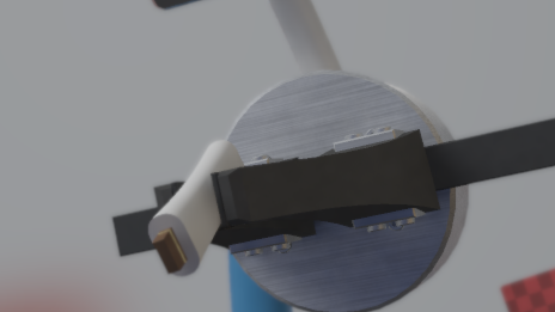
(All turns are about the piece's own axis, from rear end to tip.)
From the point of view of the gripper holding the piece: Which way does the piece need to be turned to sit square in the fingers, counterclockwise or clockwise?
counterclockwise

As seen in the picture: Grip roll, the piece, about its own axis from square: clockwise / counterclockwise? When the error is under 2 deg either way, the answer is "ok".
counterclockwise

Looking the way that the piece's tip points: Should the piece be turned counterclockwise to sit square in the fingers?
yes
